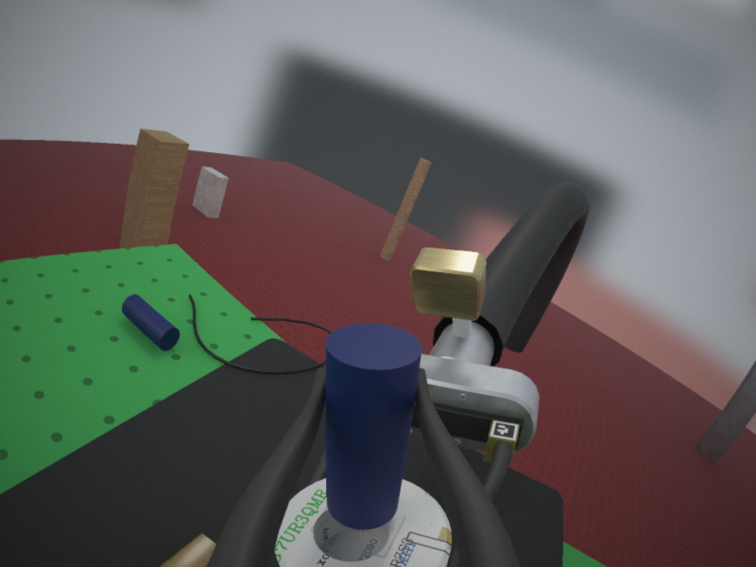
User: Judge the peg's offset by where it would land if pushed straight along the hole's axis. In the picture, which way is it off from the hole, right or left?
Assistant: right
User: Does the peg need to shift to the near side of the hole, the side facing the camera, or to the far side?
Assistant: near
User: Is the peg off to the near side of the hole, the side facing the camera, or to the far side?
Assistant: far
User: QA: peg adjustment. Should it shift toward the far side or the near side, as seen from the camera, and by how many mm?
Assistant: Near side, 8.8 mm
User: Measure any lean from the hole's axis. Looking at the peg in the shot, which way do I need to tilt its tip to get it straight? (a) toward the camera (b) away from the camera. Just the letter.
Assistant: a
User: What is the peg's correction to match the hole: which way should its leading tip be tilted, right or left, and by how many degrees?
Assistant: Right, 4 degrees
